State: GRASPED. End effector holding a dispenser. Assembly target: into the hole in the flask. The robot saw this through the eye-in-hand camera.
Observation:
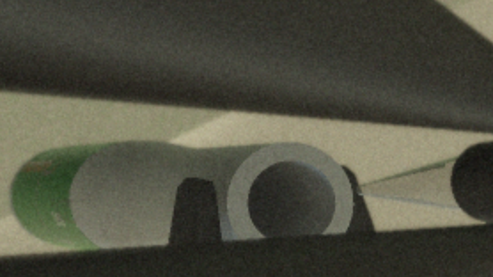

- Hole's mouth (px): (292,203)
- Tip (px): (362,189)
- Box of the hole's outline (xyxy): [247, 160, 335, 245]
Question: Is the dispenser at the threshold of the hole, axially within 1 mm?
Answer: No
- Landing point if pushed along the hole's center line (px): (336,189)
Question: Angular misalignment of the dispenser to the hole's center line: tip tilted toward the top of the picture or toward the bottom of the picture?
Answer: Down
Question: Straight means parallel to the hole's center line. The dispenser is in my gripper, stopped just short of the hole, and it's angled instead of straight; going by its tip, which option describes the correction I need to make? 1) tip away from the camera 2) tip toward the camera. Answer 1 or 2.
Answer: 2
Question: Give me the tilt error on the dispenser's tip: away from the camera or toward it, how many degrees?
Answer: Away from the camera, 2.0°
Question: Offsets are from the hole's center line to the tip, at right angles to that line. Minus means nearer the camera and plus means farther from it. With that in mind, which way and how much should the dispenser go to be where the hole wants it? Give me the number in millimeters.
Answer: -7.2 mm
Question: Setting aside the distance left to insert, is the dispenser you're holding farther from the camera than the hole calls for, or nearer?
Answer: Farther
